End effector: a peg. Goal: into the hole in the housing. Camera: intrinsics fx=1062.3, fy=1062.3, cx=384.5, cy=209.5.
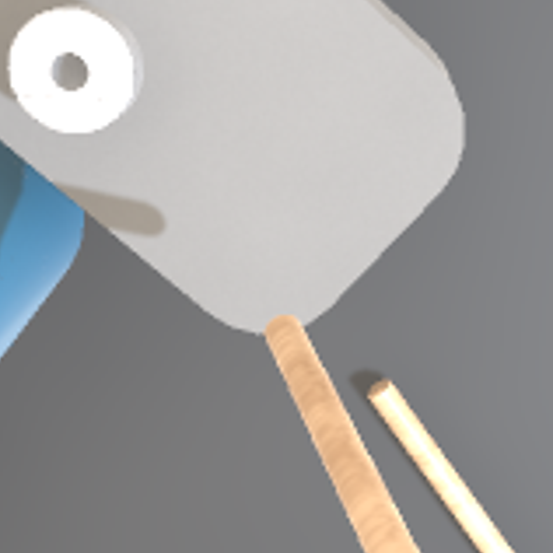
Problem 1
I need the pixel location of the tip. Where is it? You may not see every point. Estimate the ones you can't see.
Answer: x=281, y=327
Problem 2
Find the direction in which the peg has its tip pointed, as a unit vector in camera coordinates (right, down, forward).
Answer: [-0.36, -0.49, 0.79]
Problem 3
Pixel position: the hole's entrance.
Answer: x=69, y=72
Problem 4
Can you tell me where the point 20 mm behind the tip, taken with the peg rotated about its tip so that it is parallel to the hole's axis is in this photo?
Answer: x=262, y=399
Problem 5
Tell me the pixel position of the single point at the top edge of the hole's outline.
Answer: x=68, y=52
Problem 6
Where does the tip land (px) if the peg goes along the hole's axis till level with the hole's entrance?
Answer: x=290, y=292
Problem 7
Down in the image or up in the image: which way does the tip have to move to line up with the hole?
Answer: up
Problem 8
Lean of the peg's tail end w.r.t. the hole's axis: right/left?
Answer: right
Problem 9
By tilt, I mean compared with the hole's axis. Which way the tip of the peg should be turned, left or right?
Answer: It should be turned to the right.
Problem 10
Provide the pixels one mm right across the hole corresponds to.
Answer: 8.1
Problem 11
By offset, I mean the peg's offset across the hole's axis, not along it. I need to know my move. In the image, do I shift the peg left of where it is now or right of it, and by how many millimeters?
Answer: Left of it, 26.5 mm
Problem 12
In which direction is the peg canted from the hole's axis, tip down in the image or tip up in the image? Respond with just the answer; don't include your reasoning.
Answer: up
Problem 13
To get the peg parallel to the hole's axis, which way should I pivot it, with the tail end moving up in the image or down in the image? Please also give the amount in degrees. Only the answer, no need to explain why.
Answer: 15.6 degrees up
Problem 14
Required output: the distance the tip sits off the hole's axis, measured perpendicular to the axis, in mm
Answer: 39.0
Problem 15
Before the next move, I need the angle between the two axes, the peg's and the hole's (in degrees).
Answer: 26.8
